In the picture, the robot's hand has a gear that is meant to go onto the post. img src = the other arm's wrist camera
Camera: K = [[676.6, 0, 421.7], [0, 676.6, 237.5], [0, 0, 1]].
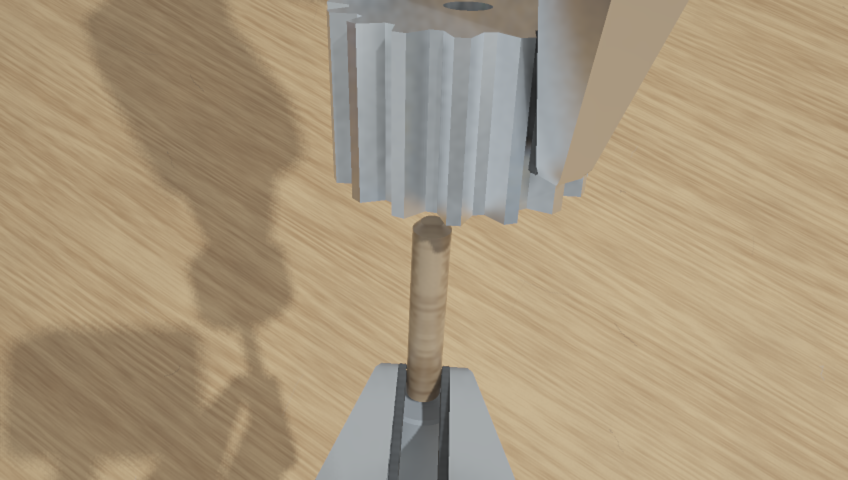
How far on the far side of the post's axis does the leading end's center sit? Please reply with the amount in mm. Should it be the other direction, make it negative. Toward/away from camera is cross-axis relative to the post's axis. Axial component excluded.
-1
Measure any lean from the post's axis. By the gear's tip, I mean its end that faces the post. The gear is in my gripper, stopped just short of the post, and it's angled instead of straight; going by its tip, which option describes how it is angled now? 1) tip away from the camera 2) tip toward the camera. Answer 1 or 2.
2
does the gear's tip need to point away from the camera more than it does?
yes
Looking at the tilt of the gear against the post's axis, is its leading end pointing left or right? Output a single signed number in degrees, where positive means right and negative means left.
1
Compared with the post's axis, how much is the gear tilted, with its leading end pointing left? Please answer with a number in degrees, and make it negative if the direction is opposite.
-1
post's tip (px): (432, 221)
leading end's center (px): (459, 167)
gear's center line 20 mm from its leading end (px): (466, 28)
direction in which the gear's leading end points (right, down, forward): [-0.02, 0.87, 0.49]
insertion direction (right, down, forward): [-0.04, 0.86, 0.51]
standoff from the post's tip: 10 mm
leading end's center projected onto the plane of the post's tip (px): (454, 227)
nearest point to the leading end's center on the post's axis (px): (436, 161)
